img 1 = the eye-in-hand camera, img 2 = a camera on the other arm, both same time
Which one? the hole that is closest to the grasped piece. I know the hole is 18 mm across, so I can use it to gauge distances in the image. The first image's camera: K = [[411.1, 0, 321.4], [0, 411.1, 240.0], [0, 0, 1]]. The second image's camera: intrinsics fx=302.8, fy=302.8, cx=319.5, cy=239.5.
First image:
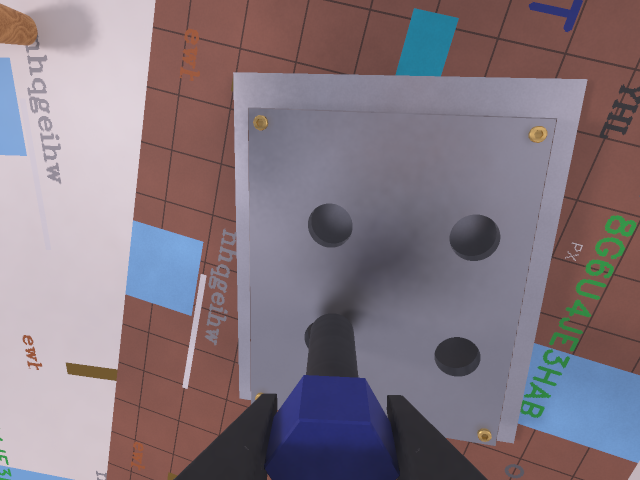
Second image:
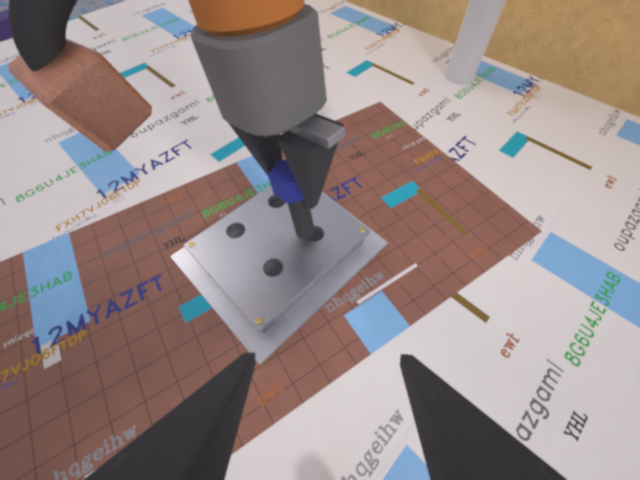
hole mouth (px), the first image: (324,339)
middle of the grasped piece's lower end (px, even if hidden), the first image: (332,330)
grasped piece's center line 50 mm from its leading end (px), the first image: (331,413)
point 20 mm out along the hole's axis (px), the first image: (315,365)
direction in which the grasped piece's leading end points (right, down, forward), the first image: [0.02, -0.27, 0.96]
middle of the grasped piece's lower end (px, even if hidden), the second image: (305,232)
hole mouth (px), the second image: (314,233)
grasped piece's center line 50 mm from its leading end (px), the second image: (295,191)
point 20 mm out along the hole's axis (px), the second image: (314,221)
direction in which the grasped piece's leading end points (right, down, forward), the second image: [0.12, 0.62, 0.77]
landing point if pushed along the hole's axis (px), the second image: (305,236)
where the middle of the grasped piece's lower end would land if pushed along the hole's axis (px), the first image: (334,324)
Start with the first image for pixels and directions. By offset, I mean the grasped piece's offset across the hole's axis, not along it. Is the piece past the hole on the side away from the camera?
No
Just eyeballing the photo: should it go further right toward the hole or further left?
It should go further left.
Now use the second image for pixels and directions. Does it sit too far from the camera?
No.
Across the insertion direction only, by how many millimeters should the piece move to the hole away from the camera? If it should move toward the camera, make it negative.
+2.2 mm
